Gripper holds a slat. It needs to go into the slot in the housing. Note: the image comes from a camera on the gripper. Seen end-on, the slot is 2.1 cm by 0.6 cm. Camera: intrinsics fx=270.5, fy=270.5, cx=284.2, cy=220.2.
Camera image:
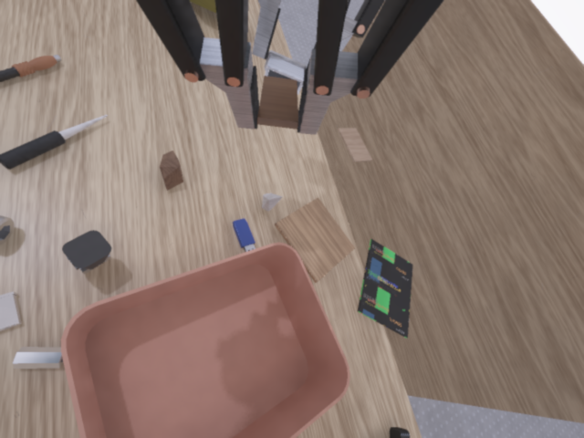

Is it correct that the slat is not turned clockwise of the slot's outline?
Yes
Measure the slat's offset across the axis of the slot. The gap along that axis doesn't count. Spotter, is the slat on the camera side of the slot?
Yes
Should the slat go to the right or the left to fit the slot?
It should go to the right.
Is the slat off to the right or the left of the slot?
It's off to the left.
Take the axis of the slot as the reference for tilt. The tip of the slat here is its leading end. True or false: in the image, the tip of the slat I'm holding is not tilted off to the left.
False
